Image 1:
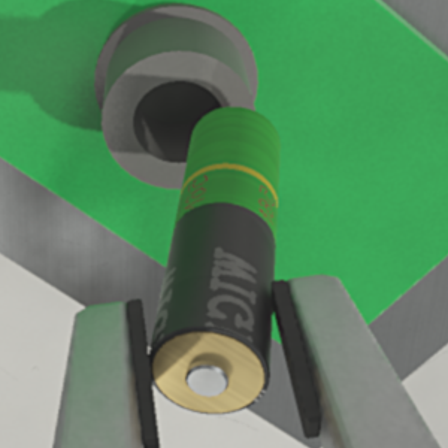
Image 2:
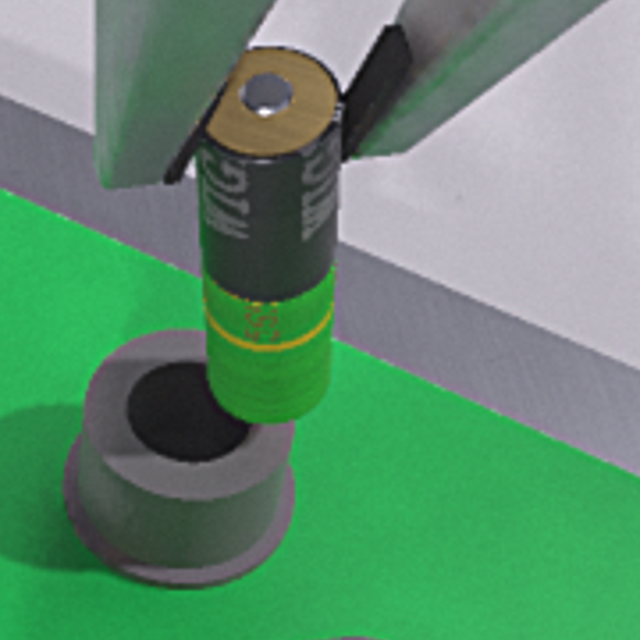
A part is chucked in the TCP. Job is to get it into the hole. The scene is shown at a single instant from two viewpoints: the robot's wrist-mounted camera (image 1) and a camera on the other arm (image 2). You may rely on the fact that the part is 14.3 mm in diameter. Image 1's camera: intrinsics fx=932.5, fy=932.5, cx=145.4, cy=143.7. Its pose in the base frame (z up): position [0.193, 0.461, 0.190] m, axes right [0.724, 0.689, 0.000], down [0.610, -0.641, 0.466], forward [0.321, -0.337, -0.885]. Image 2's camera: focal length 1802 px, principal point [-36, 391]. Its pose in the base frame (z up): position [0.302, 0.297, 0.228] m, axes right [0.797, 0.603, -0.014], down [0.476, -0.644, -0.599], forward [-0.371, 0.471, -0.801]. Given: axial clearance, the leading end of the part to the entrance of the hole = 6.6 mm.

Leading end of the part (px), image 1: [235, 143]
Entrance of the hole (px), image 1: [178, 122]
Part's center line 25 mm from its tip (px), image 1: [223, 240]
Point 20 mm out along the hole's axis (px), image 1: [183, 183]
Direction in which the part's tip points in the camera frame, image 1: [0.14, -0.53, 0.83]
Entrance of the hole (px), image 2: [189, 411]
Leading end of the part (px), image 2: [269, 373]
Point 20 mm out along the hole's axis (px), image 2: [204, 305]
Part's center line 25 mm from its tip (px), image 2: [268, 252]
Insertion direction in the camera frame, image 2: [0.01, 0.60, 0.80]
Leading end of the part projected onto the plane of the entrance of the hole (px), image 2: [262, 407]
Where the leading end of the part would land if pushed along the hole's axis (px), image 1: [232, 125]

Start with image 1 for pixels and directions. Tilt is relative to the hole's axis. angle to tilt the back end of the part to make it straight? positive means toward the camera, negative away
+4°

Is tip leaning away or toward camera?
toward

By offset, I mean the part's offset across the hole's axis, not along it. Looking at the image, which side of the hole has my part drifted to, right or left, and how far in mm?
Right, 8.7 mm

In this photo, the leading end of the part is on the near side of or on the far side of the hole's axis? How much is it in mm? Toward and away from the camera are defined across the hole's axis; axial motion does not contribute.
1.7 mm to the far side

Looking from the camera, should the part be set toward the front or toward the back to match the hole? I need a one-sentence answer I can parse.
It should be set toward the front.

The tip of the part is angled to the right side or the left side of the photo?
It is angled to the right side.

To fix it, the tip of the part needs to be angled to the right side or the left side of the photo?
It needs to be angled to the left side.

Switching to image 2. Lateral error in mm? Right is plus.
8.6 mm

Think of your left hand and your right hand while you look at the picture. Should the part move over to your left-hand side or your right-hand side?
It should move over to the left-hand side.
